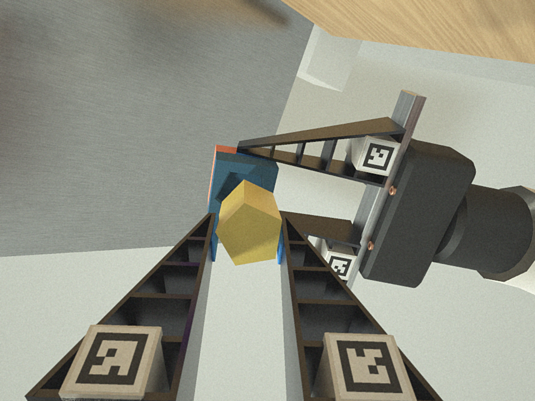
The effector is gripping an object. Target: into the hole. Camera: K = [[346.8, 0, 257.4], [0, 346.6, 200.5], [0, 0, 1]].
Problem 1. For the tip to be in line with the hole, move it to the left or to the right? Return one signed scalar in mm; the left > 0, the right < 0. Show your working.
Tip at [248, 205], hole at [242, 193]
Gap along the axis ≈ 10.3 mm
Pushed straight in, it lands at [246, 196]
Its miss has a component of 4.0 px to the right
Scale that way ≈ 1.94 px/mm
Offset = 4.0 / 1.94 = 2.1 mm
=> 2.1

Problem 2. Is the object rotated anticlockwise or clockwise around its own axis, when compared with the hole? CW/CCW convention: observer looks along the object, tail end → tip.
clockwise

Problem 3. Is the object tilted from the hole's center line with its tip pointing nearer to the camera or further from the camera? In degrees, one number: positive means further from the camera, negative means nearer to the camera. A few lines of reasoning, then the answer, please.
If it were straight, the object would be seen about 28° from end-on
It's seen about 16° from end-on
Its tail end leans 28 - 16 = 12° nearer to the camera, so its tip points further from the camera
=> 12

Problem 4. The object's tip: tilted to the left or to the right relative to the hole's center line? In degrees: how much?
2 deg right
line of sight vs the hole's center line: 26 deg
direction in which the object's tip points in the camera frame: [-0.04, -0.26, 0.96]
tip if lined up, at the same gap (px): [244, 203]
